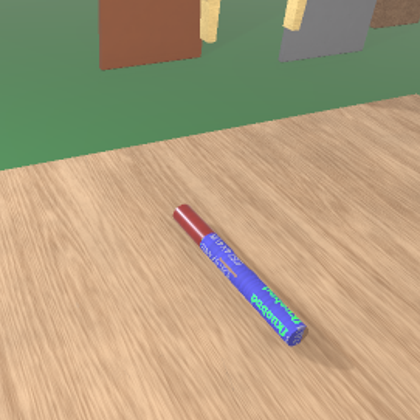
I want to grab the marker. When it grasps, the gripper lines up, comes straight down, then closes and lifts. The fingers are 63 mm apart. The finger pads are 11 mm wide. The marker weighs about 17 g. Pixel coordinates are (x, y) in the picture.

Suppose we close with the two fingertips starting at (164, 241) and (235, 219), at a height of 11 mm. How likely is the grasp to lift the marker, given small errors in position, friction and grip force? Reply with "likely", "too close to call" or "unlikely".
too close to call
